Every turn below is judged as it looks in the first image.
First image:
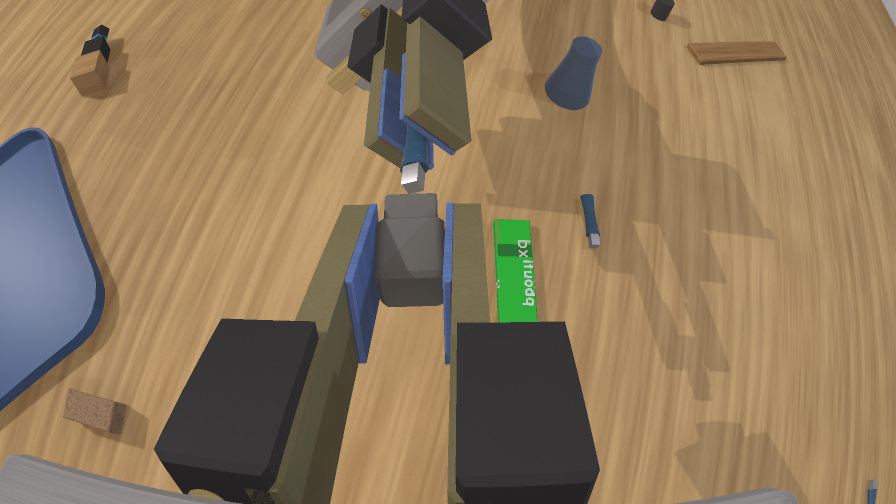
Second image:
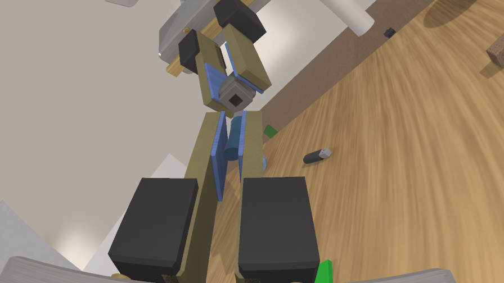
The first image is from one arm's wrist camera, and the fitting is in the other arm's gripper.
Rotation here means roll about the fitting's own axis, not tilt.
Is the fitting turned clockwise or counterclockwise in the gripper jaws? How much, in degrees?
clockwise, 22 degrees
